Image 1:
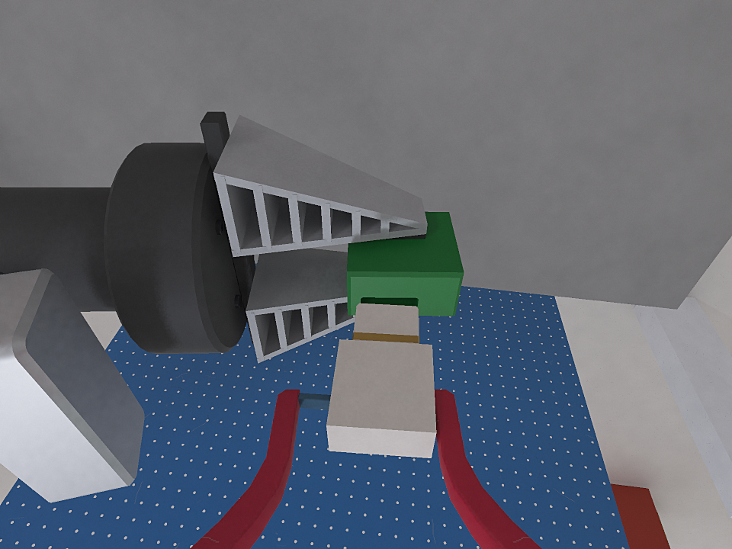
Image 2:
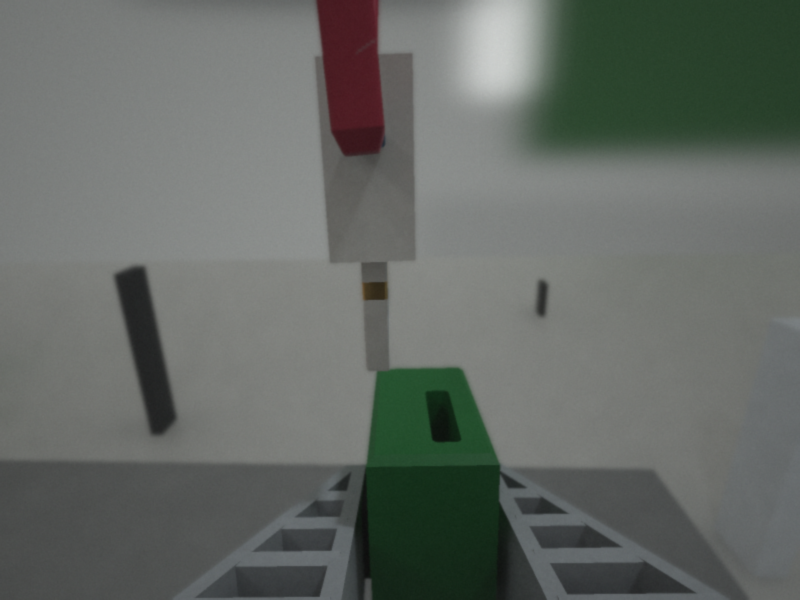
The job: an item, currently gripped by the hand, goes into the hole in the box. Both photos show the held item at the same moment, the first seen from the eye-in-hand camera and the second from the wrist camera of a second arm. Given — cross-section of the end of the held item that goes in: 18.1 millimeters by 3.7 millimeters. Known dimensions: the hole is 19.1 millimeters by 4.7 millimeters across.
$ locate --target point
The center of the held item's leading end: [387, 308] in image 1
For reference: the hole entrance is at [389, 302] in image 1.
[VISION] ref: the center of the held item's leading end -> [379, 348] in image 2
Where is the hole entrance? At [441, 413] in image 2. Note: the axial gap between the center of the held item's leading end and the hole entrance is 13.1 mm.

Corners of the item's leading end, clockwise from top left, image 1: [358, 303], [417, 306], [416, 314], [358, 311]
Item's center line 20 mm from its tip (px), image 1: [384, 363]
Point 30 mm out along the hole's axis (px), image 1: [393, 378]
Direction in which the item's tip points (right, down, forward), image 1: [0.07, -0.66, 0.75]
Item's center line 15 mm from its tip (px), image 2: [375, 261]
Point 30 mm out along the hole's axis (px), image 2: [441, 245]
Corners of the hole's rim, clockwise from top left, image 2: [424, 390], [448, 390], [462, 441], [432, 442]
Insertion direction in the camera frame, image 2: [0.03, 0.97, 0.23]
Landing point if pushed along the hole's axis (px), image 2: [381, 418]
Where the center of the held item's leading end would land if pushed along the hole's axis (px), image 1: [385, 279]
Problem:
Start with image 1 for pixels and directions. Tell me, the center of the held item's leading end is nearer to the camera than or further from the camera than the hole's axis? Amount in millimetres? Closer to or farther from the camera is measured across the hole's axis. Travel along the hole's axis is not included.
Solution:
10.7 mm nearer
